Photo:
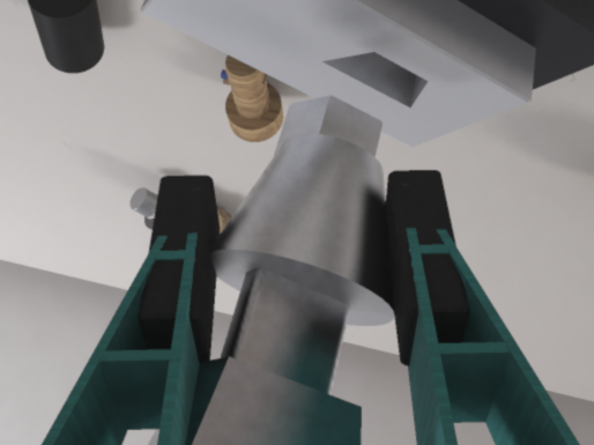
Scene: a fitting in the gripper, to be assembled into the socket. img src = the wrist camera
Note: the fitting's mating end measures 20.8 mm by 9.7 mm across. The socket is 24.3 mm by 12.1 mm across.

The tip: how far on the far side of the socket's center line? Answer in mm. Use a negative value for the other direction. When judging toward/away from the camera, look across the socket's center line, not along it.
-1.6

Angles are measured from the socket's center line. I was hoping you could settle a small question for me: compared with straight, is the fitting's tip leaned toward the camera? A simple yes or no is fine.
No

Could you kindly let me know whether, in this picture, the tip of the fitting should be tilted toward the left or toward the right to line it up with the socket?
The tip should be tilted toward the left.

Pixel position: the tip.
(344, 115)

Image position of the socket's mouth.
(384, 76)

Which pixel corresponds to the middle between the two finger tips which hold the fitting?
(301, 202)

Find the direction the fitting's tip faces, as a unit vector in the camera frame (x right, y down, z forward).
[0.26, -0.83, 0.49]

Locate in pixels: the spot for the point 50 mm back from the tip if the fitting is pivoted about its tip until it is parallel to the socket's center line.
(289, 369)

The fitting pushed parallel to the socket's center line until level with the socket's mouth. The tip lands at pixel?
(355, 66)
